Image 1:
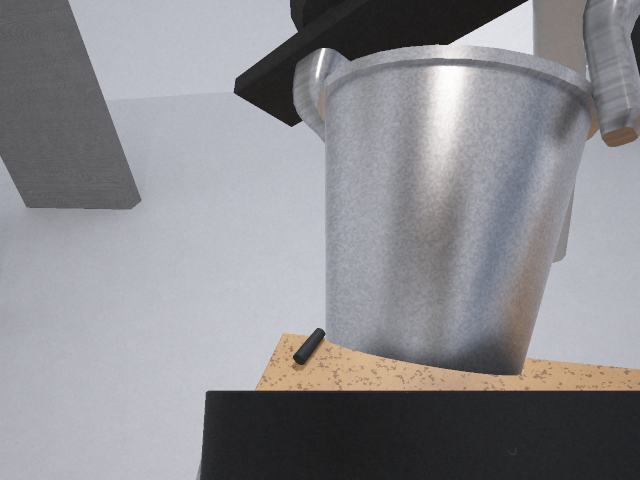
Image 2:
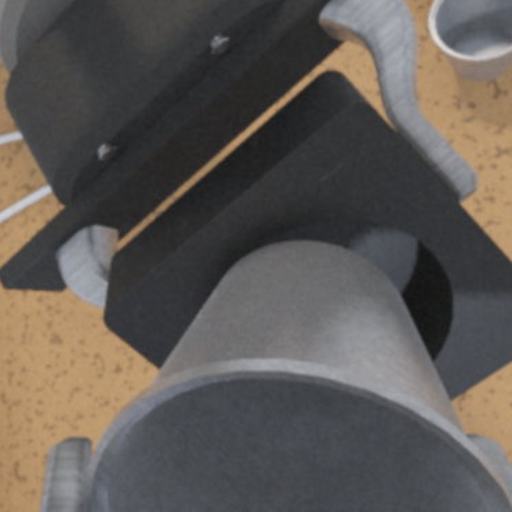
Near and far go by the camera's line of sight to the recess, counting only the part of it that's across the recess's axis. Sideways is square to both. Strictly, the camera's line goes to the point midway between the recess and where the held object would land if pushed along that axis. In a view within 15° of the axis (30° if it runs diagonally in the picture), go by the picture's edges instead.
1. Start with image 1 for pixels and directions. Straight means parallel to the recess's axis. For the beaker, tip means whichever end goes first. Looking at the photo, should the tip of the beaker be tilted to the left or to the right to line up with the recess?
To the right.
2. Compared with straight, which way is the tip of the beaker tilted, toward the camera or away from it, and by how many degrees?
Away from the camera, 9°
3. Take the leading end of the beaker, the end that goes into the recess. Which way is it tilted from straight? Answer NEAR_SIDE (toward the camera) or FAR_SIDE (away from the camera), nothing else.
FAR_SIDE
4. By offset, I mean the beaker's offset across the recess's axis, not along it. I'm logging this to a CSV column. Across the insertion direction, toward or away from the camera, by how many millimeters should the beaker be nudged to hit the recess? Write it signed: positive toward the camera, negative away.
-7
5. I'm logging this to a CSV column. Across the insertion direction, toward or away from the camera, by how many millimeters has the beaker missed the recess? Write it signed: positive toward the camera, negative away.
7
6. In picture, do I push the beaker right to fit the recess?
No
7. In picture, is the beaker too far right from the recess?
Yes
